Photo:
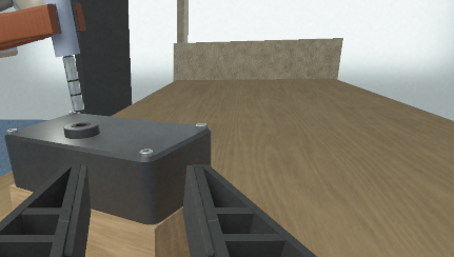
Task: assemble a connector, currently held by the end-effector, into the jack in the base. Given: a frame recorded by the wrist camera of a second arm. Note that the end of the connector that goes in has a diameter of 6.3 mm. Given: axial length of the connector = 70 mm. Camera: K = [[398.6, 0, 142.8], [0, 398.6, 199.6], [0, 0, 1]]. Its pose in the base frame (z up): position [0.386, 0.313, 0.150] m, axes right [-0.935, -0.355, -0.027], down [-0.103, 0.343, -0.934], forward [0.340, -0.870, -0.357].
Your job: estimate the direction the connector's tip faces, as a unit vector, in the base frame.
[-0.10, -0.07, -0.99]
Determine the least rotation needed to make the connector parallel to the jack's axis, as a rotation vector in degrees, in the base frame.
[0, -4, 0]
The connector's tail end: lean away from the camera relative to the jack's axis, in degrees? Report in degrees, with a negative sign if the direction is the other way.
3
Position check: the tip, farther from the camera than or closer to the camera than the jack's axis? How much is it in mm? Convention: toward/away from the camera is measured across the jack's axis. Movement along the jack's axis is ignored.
Unclear from this view: probably between 6.0 mm closer and 5.0 mm farther. I'd look again from closer, or from another side.
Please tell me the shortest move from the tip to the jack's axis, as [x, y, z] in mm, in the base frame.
[0.0, 0.0, 0.0]
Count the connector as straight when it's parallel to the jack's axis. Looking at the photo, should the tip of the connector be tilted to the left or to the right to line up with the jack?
To the left.
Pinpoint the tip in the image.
(79, 111)
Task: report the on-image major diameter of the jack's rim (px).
12
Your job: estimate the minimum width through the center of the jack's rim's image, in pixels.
3
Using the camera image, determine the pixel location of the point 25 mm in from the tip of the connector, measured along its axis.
(69, 65)
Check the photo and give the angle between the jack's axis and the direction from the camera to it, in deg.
77
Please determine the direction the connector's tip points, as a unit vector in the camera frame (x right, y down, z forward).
[0.14, 0.91, 0.38]
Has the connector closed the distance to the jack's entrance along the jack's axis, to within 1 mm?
no
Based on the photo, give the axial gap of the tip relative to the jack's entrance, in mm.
8.0
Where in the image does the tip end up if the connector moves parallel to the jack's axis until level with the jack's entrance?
(81, 125)
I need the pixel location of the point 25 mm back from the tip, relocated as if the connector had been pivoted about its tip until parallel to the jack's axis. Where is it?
(72, 64)
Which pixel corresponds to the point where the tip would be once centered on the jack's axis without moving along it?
(79, 111)
